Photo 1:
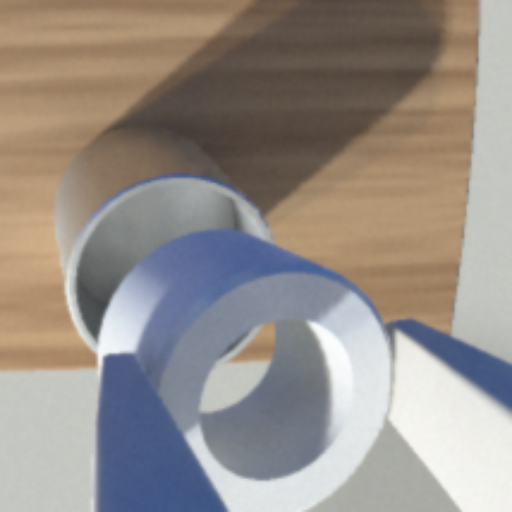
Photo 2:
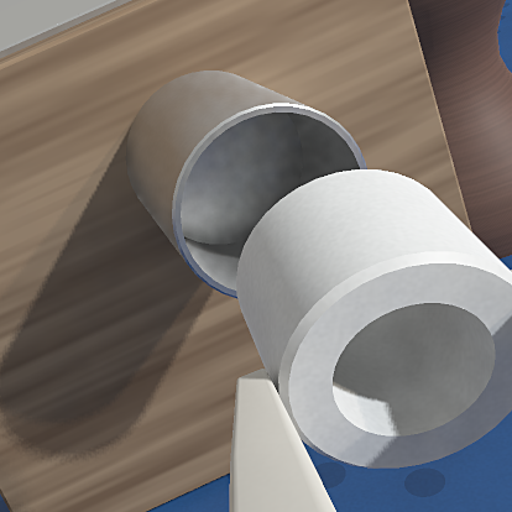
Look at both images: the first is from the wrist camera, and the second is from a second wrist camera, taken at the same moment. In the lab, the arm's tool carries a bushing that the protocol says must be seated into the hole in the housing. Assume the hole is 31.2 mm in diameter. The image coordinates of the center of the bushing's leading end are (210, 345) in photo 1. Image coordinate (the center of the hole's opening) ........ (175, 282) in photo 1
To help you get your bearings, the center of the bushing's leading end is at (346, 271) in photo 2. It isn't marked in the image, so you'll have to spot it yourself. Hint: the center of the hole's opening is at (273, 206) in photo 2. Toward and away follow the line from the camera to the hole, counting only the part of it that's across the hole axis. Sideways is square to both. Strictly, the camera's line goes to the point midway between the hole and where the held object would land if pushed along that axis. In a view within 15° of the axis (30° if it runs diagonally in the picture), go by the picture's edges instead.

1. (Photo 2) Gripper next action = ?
Tilt the bushing's tail end 4.7° right and 9.8° toward the top of the picture, pivoting on its leading end. Shift the bushing 1.1 mm toward the top of the picture. Then slide it straight in.
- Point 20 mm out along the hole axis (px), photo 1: (200, 334)
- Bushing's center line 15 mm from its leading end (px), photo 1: (255, 382)
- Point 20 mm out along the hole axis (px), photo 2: (324, 247)
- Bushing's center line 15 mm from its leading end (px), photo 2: (390, 337)
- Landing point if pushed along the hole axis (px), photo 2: (275, 212)
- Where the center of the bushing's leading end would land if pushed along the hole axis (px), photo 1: (176, 274)

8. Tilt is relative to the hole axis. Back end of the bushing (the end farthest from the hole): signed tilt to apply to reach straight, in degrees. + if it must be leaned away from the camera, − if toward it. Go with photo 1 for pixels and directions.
2.9°

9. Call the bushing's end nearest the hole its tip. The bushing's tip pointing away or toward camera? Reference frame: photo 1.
away

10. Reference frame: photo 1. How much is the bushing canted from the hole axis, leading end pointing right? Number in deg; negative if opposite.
-10.5

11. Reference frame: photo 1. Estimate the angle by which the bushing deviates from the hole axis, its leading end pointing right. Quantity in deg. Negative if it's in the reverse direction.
-10.5

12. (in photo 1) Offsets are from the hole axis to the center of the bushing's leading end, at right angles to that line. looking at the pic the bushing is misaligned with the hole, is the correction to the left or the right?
to the left

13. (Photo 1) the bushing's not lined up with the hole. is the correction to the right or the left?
to the left

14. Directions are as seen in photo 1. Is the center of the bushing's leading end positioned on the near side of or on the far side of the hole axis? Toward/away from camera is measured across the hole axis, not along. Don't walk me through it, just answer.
Near side

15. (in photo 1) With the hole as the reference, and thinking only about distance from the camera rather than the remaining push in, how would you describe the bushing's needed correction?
Further from the camera
